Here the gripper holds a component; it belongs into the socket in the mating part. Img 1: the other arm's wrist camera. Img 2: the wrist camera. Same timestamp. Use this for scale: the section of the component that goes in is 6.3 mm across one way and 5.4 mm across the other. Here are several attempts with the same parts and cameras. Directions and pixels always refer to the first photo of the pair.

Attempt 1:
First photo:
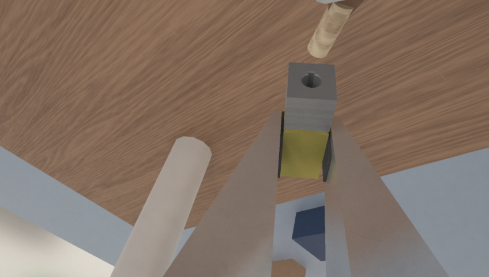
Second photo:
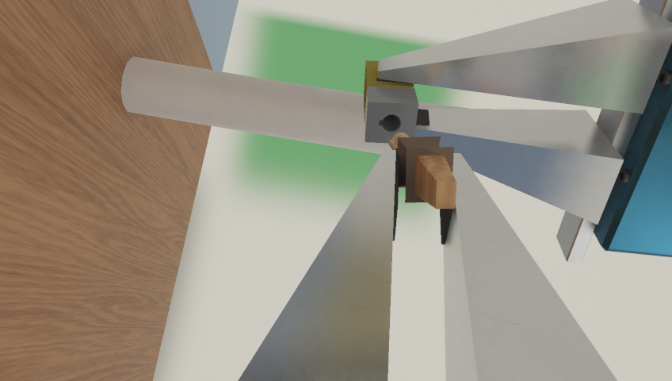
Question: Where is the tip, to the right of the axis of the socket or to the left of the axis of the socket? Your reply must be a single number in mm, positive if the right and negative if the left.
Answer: 0.2

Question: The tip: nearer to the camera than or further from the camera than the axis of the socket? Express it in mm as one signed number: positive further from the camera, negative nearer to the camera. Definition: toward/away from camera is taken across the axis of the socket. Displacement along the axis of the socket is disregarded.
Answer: -2.1

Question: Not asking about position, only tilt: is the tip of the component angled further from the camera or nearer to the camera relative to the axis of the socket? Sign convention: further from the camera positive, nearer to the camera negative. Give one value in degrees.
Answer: 3
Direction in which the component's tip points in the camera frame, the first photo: [-0.23, 0.53, 0.81]

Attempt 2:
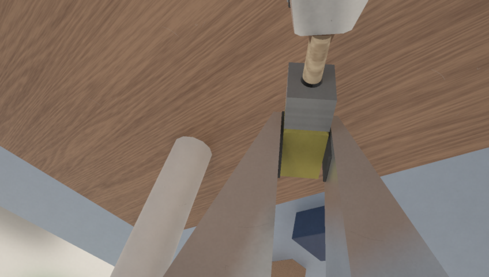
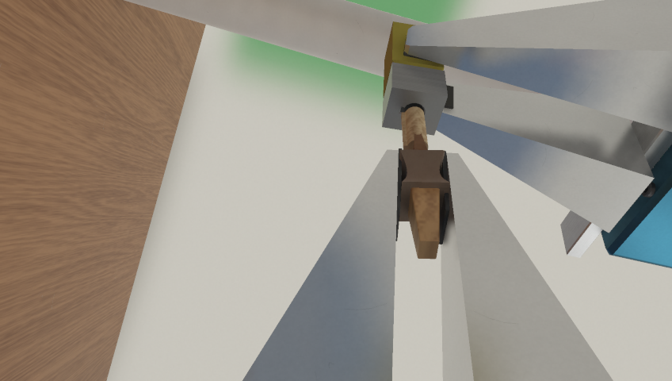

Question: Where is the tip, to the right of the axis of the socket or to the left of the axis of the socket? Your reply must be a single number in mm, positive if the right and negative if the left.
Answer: 0.0

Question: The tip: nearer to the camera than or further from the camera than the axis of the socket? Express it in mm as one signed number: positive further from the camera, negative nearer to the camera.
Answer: -0.1

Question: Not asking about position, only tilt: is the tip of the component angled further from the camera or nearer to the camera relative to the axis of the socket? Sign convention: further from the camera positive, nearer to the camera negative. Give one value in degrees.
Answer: 1
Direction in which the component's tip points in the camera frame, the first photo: [0.00, 0.62, 0.79]
